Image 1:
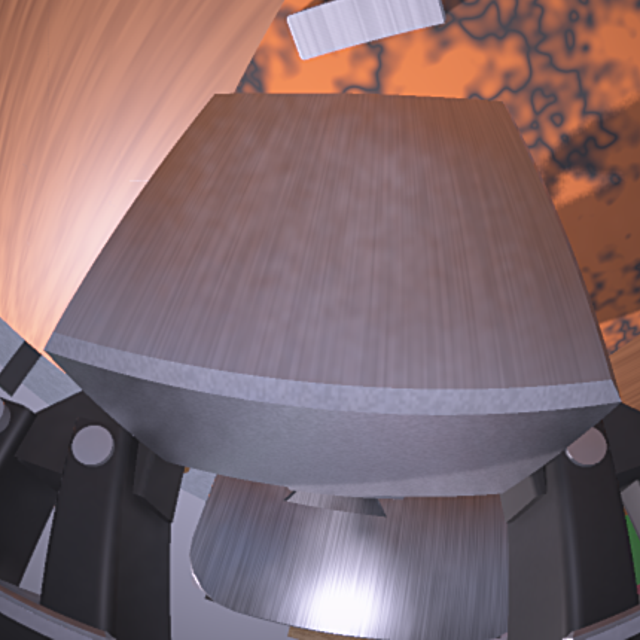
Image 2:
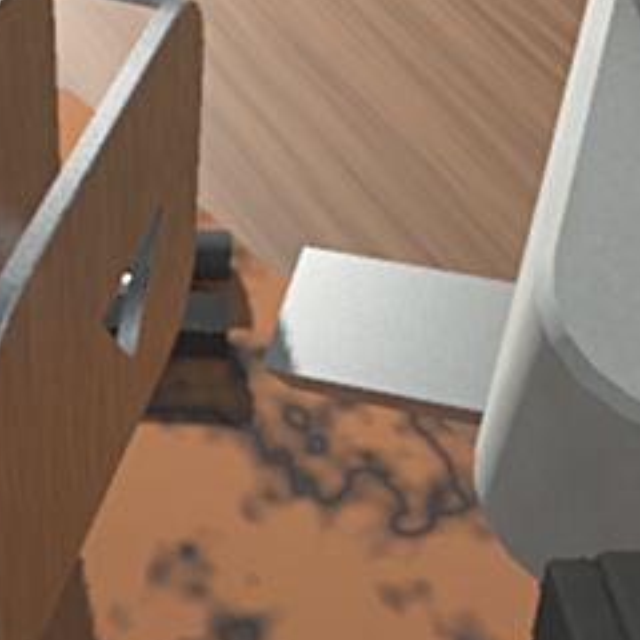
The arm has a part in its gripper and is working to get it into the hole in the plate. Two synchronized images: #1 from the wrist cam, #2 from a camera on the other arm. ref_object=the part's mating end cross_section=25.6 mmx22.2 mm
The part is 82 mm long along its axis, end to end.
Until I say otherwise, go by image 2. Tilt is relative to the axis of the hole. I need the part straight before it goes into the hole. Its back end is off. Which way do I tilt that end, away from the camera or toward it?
Away from the camera.
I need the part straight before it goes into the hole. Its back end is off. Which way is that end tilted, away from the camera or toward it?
Toward the camera.
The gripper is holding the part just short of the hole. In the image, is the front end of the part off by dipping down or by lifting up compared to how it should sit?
down
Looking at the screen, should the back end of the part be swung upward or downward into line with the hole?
downward
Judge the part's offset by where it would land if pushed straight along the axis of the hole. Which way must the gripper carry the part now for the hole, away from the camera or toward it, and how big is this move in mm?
Away from the camera, 5.4 mm.
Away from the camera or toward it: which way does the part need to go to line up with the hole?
away
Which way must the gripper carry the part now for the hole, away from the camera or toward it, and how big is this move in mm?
Away from the camera, 5.4 mm.
